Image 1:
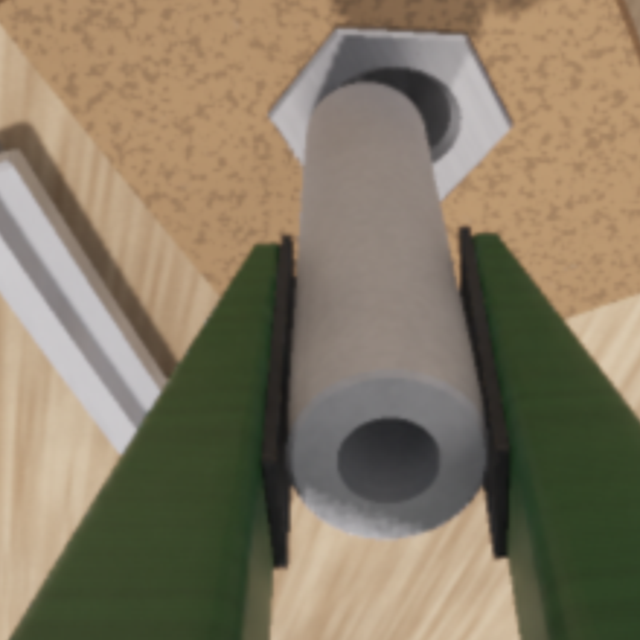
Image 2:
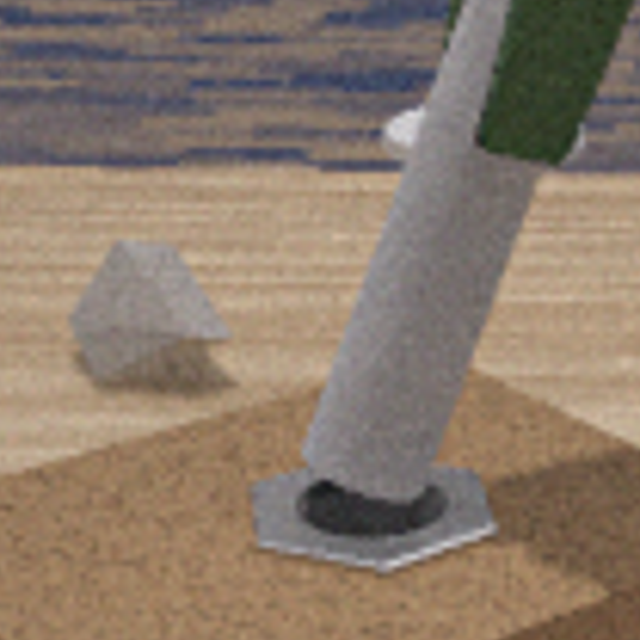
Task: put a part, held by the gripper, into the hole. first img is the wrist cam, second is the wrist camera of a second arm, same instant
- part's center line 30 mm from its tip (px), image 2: [465, 190]
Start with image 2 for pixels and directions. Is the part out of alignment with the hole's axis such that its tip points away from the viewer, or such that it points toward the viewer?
toward
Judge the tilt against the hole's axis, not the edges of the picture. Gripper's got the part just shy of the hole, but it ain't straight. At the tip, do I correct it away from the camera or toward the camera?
Away
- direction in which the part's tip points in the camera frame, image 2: [-0.34, 0.93, 0.15]
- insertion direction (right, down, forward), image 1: [-0.05, -0.72, 0.69]
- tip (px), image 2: [362, 470]
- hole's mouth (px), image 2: [371, 503]
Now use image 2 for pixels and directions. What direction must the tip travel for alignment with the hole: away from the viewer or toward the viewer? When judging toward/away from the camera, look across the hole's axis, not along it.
toward
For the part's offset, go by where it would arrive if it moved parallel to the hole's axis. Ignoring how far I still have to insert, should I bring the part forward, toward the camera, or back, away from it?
I should bring it forward.
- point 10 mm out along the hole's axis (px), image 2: [370, 408]
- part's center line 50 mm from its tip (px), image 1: [383, 379]
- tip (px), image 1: [365, 140]
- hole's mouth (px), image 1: [391, 123]
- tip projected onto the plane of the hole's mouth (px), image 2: [362, 491]
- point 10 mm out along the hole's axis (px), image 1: [395, 184]
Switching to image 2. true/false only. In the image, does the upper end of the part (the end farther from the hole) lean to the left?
false
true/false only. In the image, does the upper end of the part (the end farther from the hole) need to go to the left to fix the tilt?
true
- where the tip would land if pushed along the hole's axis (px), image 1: [365, 126]
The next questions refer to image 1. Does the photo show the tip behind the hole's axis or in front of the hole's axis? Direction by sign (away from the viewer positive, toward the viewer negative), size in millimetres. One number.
0.2
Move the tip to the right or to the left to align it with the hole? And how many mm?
right, 2.8 mm
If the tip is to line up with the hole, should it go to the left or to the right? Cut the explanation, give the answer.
right
